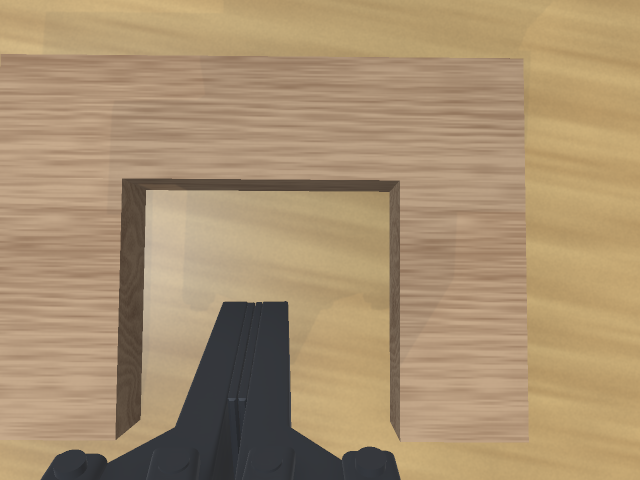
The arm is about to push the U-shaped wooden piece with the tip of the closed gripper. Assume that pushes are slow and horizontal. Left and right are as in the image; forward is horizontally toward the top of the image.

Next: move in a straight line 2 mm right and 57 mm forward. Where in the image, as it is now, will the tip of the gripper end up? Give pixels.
[265, 108]

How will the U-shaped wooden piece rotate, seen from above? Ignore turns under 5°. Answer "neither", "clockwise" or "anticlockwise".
neither
